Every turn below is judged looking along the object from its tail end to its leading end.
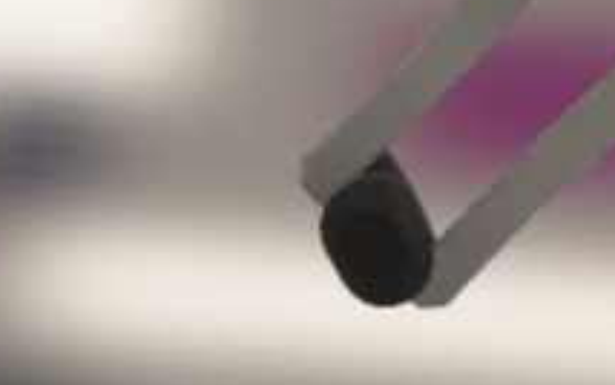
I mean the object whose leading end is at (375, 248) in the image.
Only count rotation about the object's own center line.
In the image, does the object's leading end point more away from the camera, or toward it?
toward
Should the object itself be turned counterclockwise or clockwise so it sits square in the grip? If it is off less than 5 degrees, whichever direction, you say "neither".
clockwise
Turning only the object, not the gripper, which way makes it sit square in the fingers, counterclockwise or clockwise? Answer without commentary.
clockwise
